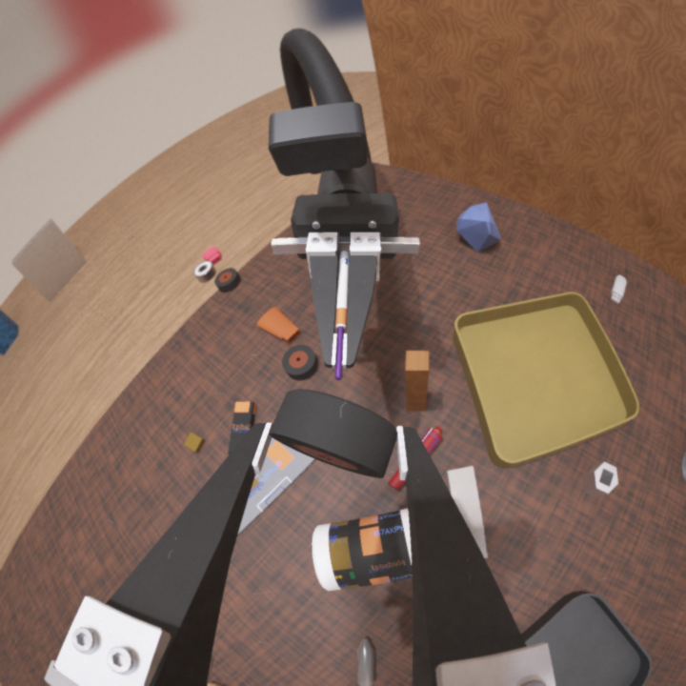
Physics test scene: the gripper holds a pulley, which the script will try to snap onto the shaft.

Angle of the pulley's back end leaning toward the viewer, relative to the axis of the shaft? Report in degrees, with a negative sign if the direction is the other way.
-5
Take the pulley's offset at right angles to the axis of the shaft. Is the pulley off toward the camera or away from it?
toward
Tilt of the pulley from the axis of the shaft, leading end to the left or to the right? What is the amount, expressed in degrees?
18° right
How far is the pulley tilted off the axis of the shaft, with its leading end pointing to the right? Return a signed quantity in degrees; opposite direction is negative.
18
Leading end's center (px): (341, 415)
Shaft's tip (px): (338, 379)
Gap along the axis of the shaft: 32.7 mm
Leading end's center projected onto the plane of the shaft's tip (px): (345, 325)
